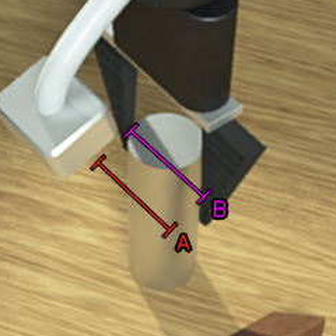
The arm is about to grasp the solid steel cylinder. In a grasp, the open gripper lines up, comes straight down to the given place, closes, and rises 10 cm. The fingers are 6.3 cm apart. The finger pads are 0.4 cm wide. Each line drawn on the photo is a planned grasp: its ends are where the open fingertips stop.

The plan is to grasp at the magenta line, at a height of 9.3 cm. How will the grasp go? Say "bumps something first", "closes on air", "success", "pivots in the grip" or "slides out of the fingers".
success
